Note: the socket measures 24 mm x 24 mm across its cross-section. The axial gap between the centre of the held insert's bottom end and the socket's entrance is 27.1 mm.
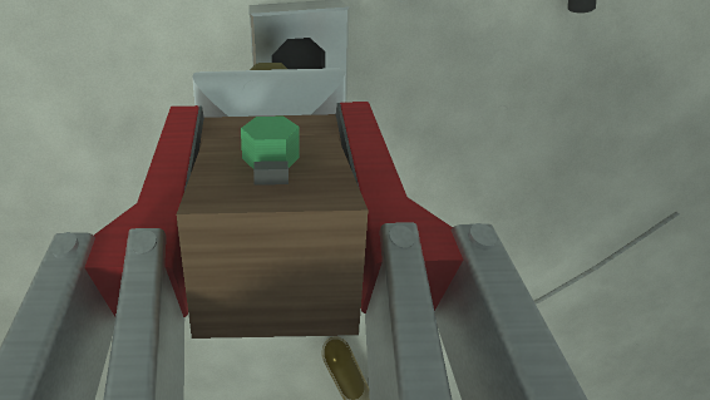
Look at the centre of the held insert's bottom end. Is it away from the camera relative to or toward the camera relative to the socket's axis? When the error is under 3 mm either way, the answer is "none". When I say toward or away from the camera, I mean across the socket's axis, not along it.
toward

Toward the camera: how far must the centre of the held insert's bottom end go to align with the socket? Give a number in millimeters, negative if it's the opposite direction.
-5.0

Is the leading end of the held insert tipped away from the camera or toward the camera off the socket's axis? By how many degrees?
away, 3°

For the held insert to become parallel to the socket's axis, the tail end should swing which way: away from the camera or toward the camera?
away

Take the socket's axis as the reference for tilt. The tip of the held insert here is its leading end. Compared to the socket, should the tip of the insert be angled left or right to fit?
Left.
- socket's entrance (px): [298, 64]
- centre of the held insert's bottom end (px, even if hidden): [269, 89]
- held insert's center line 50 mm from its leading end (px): [270, 159]
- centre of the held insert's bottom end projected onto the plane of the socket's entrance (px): [263, 65]
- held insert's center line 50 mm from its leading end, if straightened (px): [285, 162]
